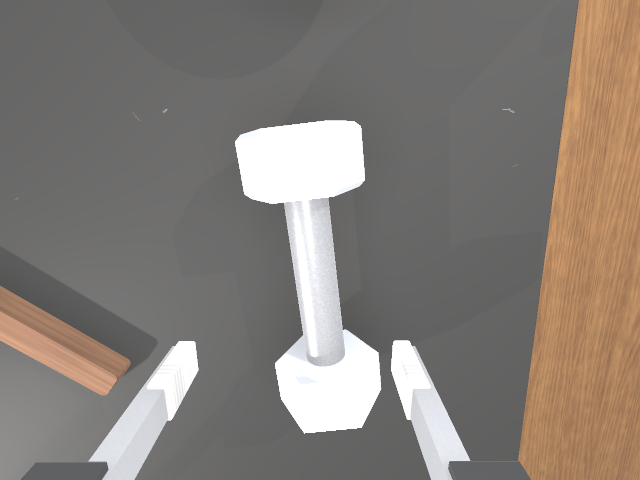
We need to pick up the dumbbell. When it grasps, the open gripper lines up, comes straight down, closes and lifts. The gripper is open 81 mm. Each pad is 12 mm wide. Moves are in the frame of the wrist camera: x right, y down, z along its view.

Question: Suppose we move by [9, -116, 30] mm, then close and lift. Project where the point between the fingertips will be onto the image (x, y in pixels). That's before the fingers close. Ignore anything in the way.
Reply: [317, 107]

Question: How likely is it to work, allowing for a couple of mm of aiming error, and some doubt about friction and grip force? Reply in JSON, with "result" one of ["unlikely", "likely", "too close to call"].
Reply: {"result": "unlikely"}

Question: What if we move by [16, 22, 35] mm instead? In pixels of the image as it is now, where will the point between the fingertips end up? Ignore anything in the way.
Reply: [331, 373]

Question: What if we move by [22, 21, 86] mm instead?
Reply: [337, 341]

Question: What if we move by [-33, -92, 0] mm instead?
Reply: [214, 134]

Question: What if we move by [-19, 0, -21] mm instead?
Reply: [236, 376]

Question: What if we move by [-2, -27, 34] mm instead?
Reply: [295, 281]

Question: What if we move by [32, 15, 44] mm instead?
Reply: [359, 355]

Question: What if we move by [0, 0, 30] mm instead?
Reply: [299, 335]
